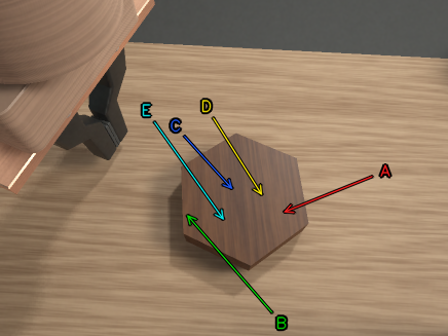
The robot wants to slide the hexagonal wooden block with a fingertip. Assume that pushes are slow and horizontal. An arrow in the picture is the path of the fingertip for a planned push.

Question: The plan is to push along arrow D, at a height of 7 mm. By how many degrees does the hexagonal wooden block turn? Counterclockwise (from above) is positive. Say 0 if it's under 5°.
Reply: -19

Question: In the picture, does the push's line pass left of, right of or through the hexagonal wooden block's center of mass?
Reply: Right of it

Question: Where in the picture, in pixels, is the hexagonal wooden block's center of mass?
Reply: [242, 199]

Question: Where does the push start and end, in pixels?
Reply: From [213, 118] to [261, 194]
